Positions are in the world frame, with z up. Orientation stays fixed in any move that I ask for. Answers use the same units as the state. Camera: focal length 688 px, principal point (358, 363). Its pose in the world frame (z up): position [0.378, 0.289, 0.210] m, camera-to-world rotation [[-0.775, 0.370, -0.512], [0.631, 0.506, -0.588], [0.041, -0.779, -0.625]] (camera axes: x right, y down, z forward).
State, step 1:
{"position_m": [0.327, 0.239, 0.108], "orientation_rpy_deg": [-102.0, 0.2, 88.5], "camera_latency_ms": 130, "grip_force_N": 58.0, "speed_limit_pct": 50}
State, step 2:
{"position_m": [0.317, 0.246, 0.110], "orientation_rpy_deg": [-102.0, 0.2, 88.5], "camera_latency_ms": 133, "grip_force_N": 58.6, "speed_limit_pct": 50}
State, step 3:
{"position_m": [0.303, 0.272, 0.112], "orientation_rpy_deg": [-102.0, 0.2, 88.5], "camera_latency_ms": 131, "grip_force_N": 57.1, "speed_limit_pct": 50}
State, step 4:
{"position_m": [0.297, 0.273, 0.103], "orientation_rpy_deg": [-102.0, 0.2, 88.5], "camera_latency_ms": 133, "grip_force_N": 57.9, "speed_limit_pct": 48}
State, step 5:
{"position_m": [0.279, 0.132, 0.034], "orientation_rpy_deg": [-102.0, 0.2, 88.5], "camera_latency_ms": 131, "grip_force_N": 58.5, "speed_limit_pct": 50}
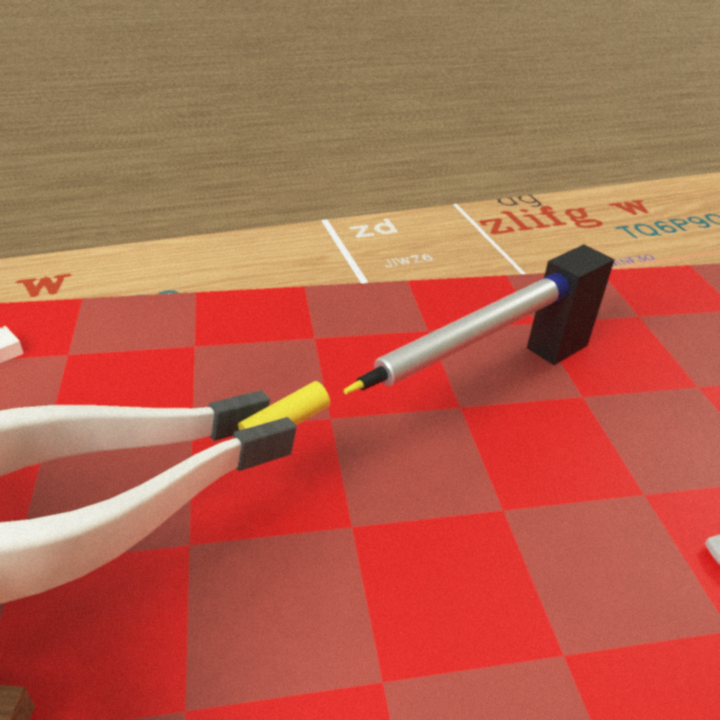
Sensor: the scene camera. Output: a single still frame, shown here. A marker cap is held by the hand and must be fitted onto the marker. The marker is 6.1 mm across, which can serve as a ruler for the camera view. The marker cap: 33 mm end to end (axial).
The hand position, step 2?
[0.317, 0.246, 0.110]
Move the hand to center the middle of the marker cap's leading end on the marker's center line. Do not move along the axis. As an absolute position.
[0.279, 0.140, 0.039]
